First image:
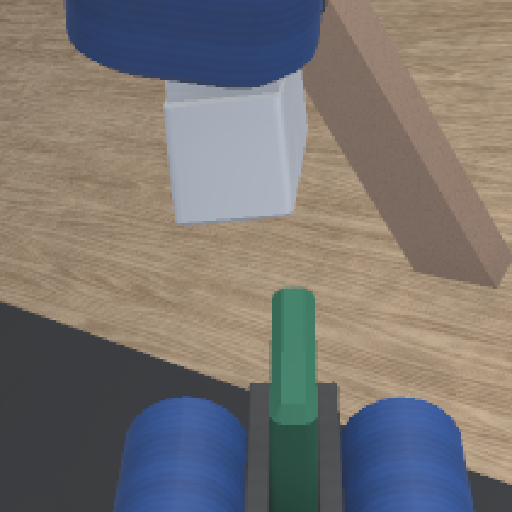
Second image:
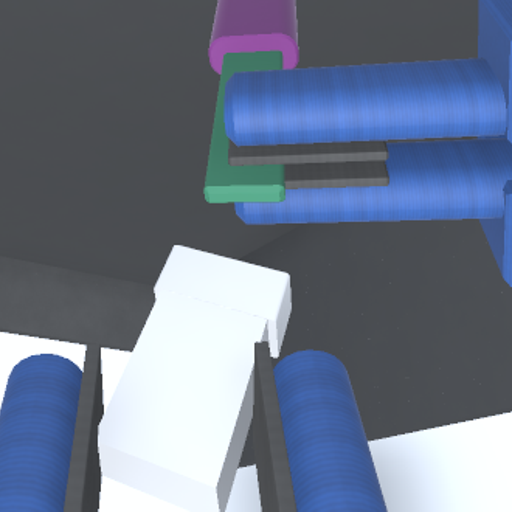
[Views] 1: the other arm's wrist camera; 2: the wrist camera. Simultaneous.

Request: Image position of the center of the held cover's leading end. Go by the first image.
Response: [248, 174]

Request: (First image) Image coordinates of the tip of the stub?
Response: [293, 341]

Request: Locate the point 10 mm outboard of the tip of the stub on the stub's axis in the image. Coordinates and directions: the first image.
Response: [293, 230]

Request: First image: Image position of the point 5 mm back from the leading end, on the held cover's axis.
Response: [241, 108]

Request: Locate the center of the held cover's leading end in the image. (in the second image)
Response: [232, 275]

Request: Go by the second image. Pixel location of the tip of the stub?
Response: [244, 197]

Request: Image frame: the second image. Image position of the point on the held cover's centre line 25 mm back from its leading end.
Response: [171, 439]

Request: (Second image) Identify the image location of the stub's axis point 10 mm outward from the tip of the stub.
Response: [241, 240]

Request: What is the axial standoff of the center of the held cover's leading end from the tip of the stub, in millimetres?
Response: 13.7 mm

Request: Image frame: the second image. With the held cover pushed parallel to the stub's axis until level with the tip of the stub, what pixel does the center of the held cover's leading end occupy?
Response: [236, 214]

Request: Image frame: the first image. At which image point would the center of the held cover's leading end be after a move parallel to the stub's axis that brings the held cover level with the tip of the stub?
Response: [250, 326]

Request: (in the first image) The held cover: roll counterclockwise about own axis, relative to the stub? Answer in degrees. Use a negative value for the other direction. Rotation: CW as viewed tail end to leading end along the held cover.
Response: -3.1

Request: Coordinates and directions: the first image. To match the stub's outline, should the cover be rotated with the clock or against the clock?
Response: against

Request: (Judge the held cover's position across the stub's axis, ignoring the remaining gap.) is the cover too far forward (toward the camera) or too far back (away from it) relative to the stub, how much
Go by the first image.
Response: too far back, 1.6 mm

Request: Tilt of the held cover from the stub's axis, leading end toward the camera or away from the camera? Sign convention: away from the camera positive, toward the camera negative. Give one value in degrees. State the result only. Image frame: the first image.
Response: -15.4

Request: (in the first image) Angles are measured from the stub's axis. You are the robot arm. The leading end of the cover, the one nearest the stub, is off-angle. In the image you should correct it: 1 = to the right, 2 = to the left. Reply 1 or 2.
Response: 2

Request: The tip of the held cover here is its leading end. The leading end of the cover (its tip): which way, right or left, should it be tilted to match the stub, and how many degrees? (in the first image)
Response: Left, 6.1°

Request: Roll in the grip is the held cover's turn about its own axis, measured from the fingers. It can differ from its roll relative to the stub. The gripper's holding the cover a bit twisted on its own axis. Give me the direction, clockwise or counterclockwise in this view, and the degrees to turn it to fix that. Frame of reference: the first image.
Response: Clockwise, 6.1°

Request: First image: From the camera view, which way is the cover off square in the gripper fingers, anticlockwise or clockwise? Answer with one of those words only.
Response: anticlockwise
